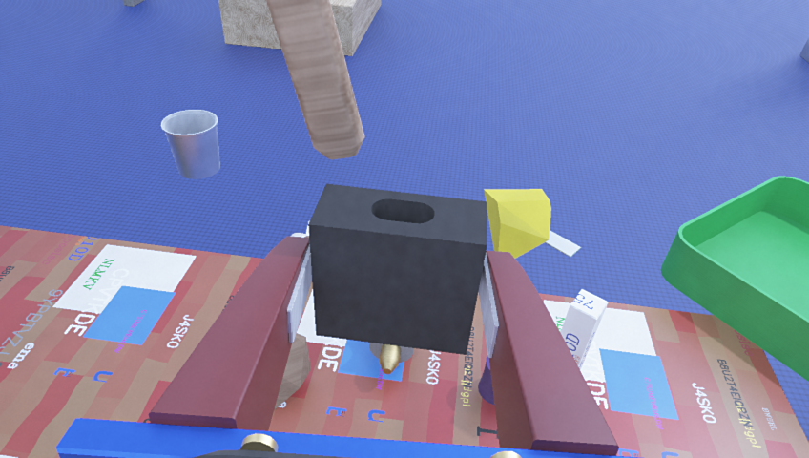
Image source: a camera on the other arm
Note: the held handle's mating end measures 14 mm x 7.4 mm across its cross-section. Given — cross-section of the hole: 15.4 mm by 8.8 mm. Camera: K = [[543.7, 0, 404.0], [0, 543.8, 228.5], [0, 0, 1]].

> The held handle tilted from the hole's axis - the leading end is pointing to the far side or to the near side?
near side
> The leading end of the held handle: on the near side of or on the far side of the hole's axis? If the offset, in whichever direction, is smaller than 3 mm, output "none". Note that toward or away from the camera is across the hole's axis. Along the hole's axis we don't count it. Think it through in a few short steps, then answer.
Leading end at (342, 154), hole at (402, 210)
Gap along the axis ≈ 3.1 mm
Pushed straight in, it lands at (342, 164)
Its miss has a component of 44.6 px to the far side
Scale that way ≈ 2.15 px/mm
Offset = 44.6 / 2.15 = 20.7 mm
Answer: far side
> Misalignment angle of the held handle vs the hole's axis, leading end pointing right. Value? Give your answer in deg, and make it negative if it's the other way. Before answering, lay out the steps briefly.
Leading end at (342, 154)
30 mm back along its center line: (310, 42)
If it were straight, that would be at (340, 41)
The difference has a component of 31.0 px left
At about 4.32 px/mm, that's 31.0 / 4.32 = 7.2 mm
Its back end leans asin(7.2 / 30) = 14° that way, so its leading end points right
Answer: 14
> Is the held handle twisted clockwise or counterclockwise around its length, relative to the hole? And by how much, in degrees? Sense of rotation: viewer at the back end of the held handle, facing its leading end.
counterclockwise, 1°
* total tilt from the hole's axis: 14°
